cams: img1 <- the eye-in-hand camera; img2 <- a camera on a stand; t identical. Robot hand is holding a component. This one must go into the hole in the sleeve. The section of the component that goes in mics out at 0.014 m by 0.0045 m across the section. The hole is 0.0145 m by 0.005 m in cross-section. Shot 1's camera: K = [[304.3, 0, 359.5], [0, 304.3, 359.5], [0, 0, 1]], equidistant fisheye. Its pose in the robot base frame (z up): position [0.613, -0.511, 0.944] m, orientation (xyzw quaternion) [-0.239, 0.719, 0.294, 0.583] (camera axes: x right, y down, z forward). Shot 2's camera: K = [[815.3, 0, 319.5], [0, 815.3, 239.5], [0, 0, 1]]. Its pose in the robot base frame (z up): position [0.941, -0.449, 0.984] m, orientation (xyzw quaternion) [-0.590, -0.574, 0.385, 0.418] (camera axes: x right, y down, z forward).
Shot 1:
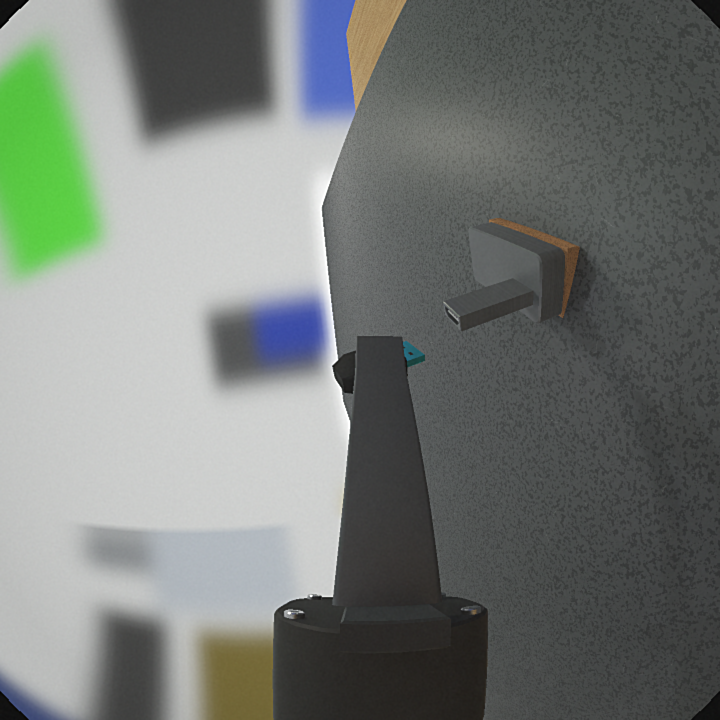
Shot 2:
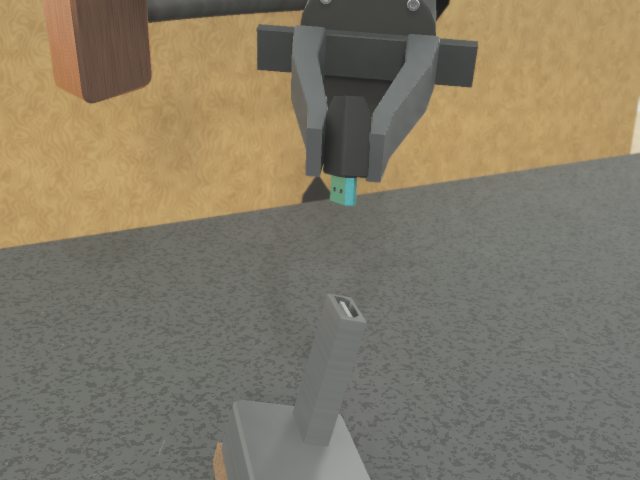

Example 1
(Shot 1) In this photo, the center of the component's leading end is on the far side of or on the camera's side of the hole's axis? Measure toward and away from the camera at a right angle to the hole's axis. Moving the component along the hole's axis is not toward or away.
camera's side
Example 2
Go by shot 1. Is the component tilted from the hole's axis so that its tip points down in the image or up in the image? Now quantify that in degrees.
1° down
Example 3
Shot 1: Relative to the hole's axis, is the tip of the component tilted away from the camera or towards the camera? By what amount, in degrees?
15° away
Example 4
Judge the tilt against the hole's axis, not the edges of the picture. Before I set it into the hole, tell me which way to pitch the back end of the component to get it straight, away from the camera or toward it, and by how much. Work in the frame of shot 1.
Away from the camera by 15°
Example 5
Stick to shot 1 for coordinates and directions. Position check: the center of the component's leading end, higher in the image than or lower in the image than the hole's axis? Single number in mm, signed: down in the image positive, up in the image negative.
9.6
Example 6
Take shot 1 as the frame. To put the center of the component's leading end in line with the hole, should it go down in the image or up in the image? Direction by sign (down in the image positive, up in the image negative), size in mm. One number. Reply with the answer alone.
-9.6
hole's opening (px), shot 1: (451, 316)
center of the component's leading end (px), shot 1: (416, 352)
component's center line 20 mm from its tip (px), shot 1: (371, 367)
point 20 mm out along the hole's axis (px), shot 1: (413, 329)
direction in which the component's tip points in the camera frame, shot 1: [0.91, -0.30, 0.27]
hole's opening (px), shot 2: (347, 306)
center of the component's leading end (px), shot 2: (343, 203)
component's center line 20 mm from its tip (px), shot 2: (346, 140)
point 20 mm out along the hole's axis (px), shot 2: (365, 246)
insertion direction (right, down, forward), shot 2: [-0.26, 0.92, 0.29]
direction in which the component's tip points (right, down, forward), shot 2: [-0.04, 0.99, 0.15]
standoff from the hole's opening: 26.3 mm
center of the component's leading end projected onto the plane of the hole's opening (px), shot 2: (322, 278)
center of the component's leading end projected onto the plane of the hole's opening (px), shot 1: (472, 331)
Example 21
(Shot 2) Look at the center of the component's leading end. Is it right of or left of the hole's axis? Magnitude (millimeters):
10.1 mm left
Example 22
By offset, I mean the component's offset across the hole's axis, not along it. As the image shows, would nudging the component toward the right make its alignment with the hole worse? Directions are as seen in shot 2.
No
